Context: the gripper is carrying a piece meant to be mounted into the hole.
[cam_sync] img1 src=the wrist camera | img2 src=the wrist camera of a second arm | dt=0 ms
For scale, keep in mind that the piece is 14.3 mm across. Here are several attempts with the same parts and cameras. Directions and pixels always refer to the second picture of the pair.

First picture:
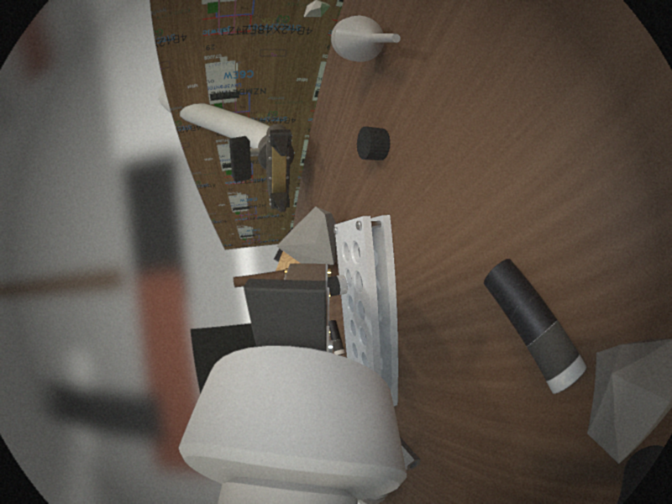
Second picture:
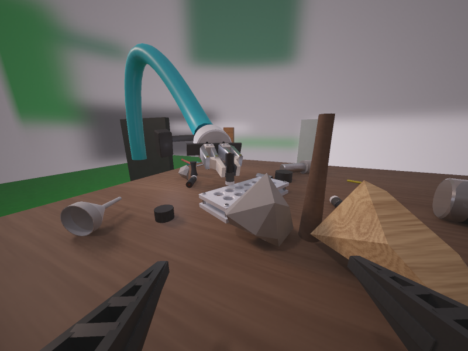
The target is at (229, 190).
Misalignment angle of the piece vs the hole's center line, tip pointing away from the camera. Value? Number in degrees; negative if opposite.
0

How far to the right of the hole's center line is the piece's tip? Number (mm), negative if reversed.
0.0

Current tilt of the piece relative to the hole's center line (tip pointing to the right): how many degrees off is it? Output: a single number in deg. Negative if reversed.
0

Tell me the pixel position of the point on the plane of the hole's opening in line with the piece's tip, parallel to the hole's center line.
(229, 190)

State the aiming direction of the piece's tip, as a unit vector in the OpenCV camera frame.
[0.00, 0.97, 0.26]

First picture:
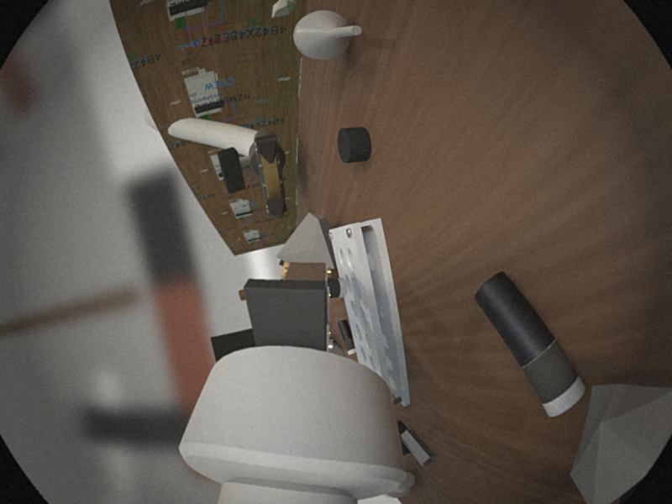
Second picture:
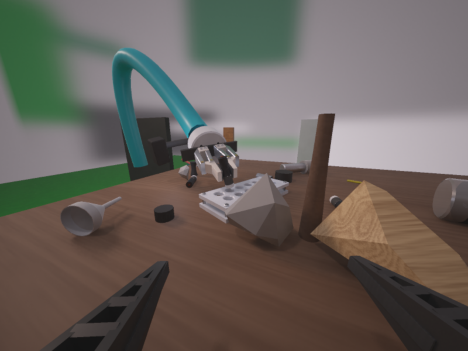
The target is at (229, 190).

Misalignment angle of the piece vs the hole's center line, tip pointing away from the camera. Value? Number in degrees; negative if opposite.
5

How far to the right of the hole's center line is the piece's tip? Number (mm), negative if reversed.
0.4

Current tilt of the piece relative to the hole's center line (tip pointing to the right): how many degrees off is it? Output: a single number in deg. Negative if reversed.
14

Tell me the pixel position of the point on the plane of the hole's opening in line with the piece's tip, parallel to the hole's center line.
(230, 191)

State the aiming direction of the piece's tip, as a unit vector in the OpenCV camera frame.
[0.23, 0.91, 0.34]

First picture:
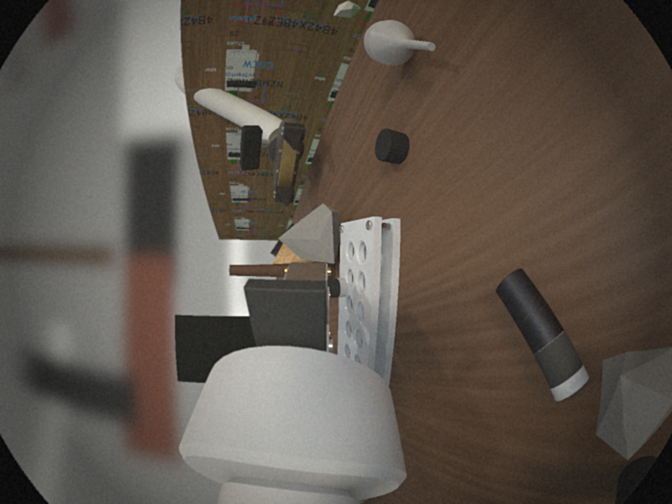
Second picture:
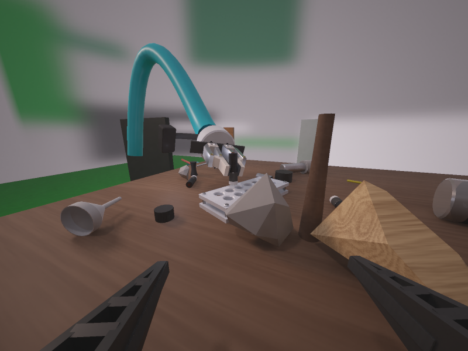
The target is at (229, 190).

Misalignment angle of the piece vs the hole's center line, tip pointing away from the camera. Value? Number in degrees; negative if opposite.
-2

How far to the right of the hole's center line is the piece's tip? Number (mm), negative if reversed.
5.8

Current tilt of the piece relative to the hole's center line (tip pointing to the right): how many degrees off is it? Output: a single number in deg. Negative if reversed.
1

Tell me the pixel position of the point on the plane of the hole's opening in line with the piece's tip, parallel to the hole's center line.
(233, 190)

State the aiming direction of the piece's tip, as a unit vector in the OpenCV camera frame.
[0.01, 0.97, 0.23]

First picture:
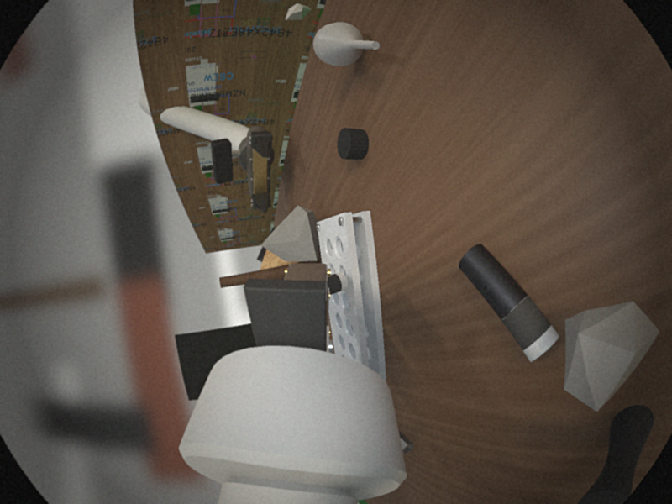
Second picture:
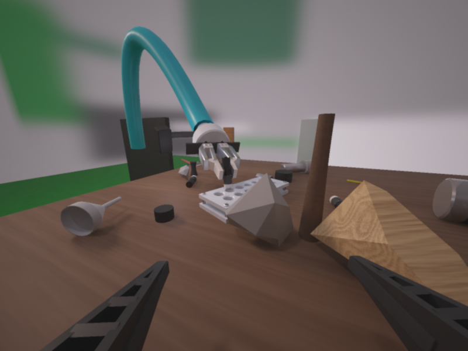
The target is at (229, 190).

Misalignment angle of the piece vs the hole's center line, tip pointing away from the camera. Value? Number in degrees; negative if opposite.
-9

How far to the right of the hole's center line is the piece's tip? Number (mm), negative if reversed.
-2.6

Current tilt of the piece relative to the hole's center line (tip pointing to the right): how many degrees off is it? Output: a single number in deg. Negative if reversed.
4

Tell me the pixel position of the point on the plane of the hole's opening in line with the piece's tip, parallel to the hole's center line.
(228, 188)

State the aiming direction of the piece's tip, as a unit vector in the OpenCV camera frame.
[0.08, 0.99, 0.11]

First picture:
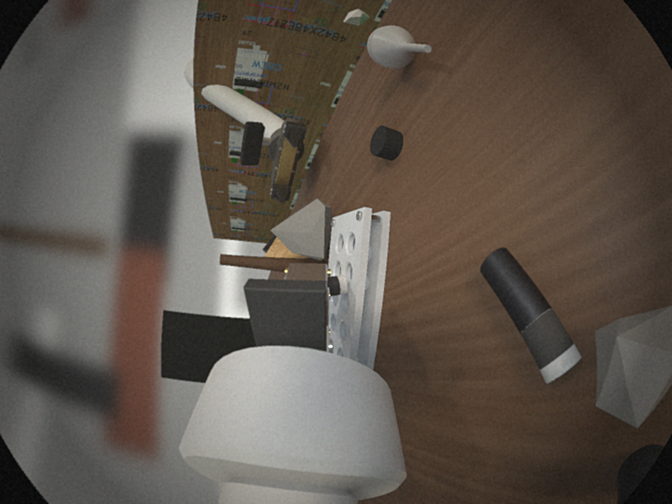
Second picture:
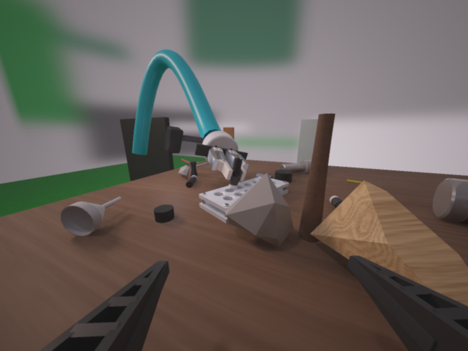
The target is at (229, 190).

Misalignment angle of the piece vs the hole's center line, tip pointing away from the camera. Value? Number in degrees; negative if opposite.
-5

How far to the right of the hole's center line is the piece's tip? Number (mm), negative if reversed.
5.0

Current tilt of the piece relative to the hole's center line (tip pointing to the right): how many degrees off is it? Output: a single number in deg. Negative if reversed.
-10

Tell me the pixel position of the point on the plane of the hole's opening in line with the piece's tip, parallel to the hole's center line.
(232, 188)

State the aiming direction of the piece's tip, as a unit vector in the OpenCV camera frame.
[-0.18, 0.97, 0.16]

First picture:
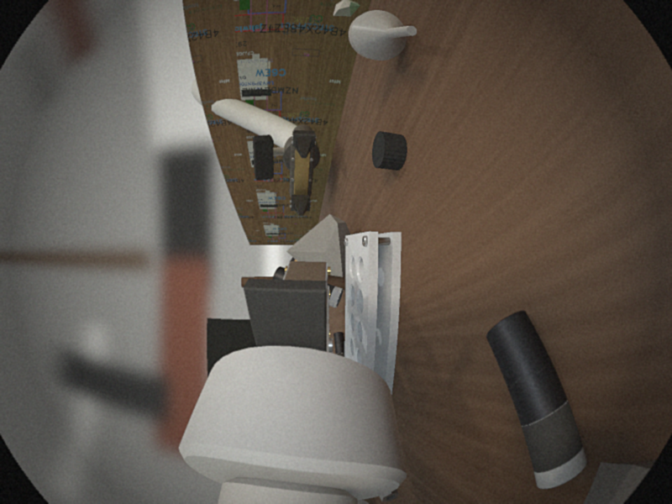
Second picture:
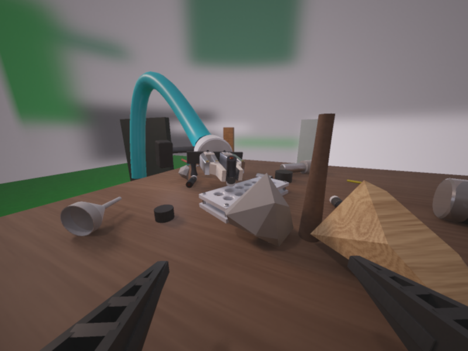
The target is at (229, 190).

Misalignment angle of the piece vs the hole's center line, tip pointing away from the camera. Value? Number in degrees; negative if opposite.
28

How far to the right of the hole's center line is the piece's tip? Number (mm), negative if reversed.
1.7

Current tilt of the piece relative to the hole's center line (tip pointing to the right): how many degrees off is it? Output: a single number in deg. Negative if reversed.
-1

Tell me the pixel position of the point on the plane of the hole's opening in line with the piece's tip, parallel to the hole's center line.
(230, 191)

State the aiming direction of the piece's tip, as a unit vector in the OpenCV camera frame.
[-0.03, 0.73, 0.68]
